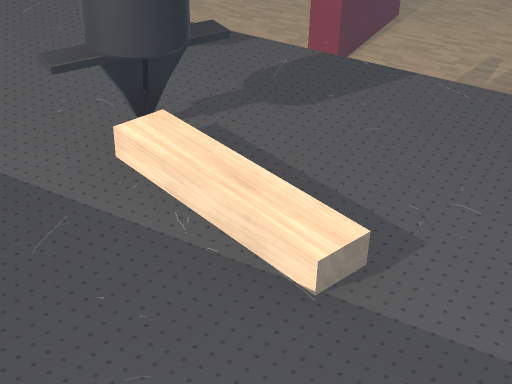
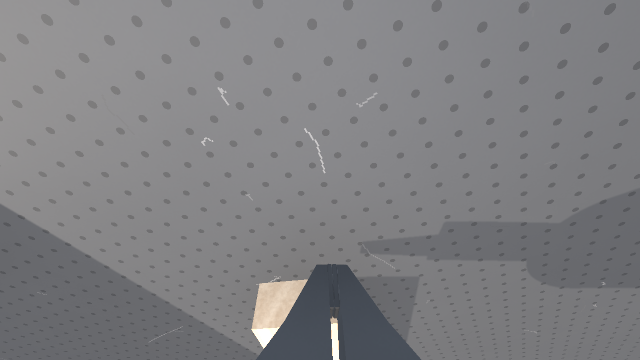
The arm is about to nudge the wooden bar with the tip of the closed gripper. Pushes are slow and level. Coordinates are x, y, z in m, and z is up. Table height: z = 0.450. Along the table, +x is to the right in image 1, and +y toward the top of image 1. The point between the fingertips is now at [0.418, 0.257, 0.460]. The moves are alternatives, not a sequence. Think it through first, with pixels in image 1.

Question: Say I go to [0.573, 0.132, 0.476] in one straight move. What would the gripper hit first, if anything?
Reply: Path of the gripper's tip: [142, 113] to [398, 196]
Height above the table: 0.010 m to 0.026 m
After 0.018 m, a finger hits the wooden bar at [162, 109].
Answer: The wooden bar

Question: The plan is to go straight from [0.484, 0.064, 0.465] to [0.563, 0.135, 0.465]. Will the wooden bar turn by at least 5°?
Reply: Center of mass: [228, 189]
Path: [230, 291] to [377, 209]
Looking along the push, its line passes 0.074 m right of the center of mass.
Pushing on the right turns it counterclockwise.
Answer: Yes.

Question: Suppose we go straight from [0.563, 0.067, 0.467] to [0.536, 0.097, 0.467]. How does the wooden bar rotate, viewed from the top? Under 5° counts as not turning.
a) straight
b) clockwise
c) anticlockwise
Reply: Center of mass: [228, 189]
Path: [395, 285] to [334, 246]
The line of the push goes through the center of mass.
That leaves almost no lever to turn it.
Answer: a

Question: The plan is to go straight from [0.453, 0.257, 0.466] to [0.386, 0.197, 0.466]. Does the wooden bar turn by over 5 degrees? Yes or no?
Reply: Center of mass: [228, 189]
Path: [194, 106] to [78, 147]
Looking along the push, its line passes 0.090 m right of the center of mass.
Pushing on the right turns it counterclockwise.
Answer: Yes

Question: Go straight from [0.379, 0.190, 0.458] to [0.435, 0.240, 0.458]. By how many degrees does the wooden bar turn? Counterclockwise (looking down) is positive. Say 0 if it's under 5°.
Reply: Center of mass: [228, 189]
Path: [66, 164] to [165, 128]
Looking along the push, its line passes 0.090 m left of the center of mass.
Pushing on the left turns it clockwise.
Answer: -23
